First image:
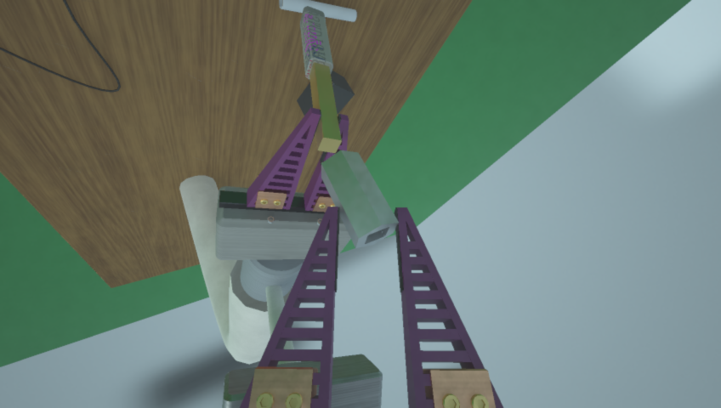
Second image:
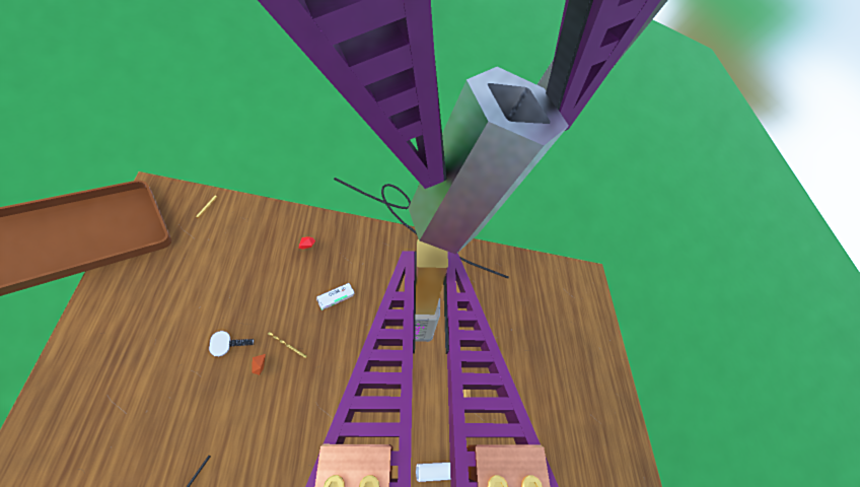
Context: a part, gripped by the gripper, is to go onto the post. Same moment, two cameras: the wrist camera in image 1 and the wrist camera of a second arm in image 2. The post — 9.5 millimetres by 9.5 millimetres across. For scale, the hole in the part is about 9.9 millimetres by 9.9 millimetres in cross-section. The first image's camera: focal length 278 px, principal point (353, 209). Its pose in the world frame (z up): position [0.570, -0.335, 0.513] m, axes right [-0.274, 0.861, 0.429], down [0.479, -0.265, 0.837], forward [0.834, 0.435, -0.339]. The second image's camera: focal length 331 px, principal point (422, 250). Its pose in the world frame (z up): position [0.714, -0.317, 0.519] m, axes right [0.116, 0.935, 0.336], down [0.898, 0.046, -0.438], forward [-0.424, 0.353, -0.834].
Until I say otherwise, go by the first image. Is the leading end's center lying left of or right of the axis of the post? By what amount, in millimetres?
Right, 3.2 mm
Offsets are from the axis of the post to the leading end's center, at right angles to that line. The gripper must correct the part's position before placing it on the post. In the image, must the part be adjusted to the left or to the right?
To the left
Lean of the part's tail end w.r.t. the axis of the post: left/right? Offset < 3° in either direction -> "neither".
Right
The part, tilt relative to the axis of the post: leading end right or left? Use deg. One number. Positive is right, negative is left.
-16.4
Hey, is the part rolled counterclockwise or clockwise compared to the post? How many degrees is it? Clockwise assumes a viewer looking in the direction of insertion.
Counterclockwise, 17.0°
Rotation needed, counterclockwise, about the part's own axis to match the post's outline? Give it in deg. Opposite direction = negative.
-17.0
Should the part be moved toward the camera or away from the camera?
away from the camera
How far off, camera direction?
1.9 mm too close to the camera.
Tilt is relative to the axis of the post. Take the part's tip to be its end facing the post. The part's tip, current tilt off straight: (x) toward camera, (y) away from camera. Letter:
x
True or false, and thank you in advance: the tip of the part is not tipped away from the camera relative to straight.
True
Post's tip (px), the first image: (329, 145)
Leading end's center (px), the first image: (339, 164)
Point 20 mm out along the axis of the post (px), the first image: (334, 179)
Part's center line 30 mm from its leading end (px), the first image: (367, 218)
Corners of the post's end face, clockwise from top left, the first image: (323, 137), (342, 140), (335, 153), (317, 150)
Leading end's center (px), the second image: (443, 222)
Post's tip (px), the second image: (432, 253)
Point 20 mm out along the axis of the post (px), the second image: (437, 219)
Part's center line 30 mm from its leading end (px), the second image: (496, 138)
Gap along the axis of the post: 13.5 mm
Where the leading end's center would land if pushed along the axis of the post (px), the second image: (439, 244)
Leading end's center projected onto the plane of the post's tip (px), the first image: (335, 142)
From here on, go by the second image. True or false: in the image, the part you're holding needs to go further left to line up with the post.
True
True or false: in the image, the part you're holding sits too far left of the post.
False
